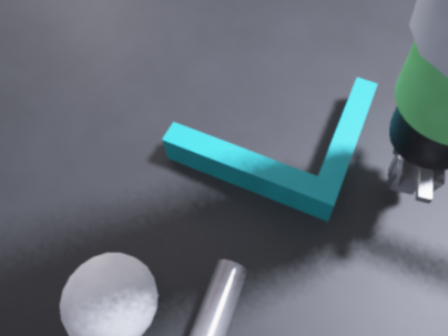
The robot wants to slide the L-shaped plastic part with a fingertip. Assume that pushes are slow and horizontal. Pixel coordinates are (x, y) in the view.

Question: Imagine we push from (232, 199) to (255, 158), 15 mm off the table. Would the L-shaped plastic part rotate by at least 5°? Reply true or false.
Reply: true
